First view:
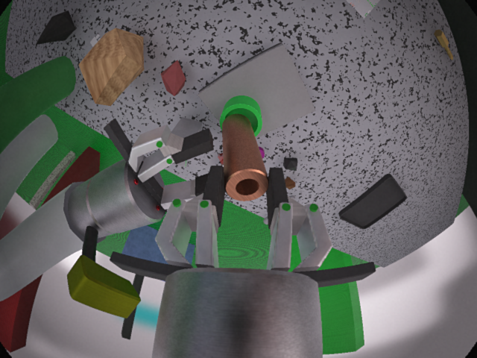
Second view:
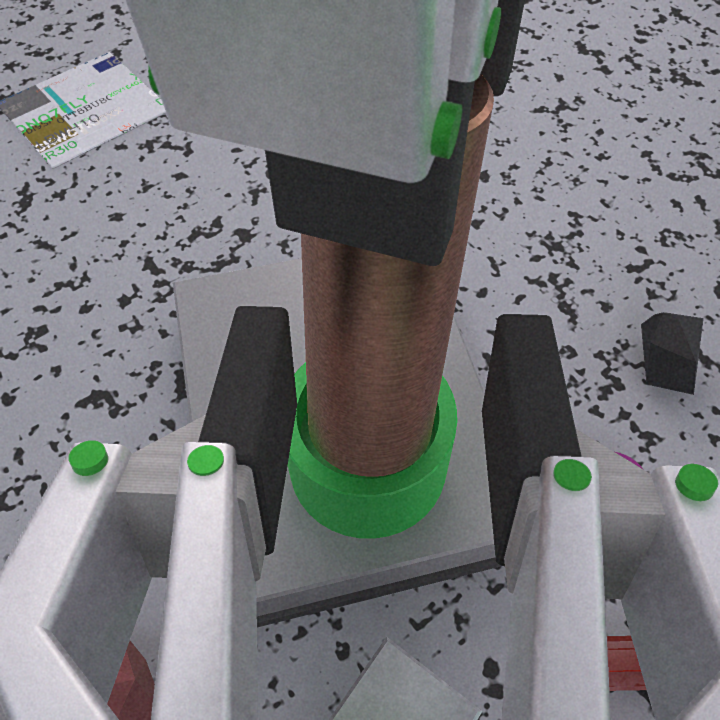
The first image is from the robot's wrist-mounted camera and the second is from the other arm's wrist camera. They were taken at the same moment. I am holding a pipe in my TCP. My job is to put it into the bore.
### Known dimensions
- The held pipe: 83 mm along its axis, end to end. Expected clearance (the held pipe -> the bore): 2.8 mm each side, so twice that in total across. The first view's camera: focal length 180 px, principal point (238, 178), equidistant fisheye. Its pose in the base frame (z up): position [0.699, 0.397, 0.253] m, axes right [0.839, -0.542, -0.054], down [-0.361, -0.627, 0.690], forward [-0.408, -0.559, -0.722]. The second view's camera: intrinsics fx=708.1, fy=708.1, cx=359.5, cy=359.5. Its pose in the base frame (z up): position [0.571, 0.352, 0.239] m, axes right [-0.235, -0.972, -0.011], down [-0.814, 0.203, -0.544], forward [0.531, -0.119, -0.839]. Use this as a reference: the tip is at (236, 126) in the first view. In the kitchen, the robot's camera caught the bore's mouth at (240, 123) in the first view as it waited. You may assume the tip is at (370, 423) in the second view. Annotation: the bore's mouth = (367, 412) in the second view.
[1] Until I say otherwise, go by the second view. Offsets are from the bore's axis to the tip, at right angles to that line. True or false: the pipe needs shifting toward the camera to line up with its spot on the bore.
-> False
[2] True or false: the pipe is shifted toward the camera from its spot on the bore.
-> True
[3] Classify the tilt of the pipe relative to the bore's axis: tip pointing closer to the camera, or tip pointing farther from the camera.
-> Closer
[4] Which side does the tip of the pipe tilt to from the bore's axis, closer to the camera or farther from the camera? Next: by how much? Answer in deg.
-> Closer, 8.0°
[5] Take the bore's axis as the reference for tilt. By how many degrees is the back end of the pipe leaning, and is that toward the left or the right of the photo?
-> 2.4°, toward the right.
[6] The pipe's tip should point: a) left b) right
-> b
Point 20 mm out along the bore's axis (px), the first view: (239, 133)
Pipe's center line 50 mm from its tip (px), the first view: (241, 156)
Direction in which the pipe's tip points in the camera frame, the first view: [-0.09, -0.68, 0.72]
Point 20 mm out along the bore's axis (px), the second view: (367, 367)
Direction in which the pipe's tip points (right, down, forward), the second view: [-0.03, 0.66, 0.75]
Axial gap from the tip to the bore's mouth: 3.1 mm
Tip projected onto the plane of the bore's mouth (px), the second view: (370, 429)
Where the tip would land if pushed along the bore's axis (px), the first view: (236, 125)
